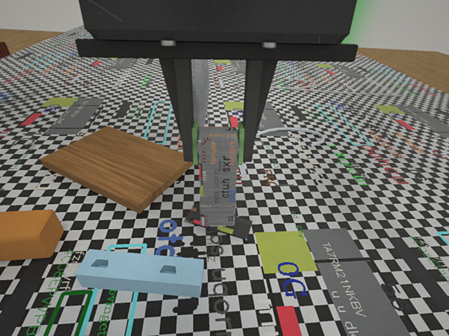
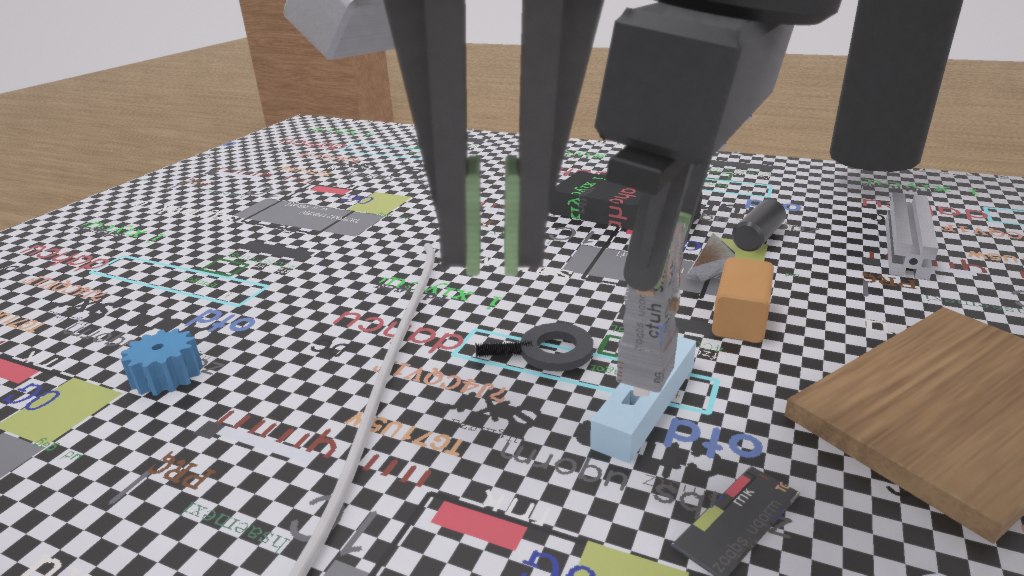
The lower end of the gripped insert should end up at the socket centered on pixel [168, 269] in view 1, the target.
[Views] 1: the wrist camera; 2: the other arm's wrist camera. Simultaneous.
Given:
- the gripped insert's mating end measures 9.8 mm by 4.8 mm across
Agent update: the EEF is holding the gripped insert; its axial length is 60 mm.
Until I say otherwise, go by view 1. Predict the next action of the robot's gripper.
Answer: Swing the gripped insert's top 2° right, pivoting on its lower end. Turn it 4° clockwise, as seen from its top. Move the gripped insert 29.6 mm left and 9.9 mm towards the camera. Then guide it straight in.
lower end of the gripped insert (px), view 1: [217, 223]
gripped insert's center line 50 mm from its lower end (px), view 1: [218, 152]
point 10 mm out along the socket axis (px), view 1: [167, 260]
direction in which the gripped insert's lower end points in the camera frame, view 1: [-0.02, 0.80, 0.61]
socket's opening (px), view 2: [631, 398]
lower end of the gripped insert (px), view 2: [644, 389]
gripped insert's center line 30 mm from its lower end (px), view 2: [650, 314]
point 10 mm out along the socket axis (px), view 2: [632, 378]
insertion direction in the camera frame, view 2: [0.04, 0.88, 0.48]
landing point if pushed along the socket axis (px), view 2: [639, 451]
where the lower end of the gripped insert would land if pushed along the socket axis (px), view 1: [215, 251]
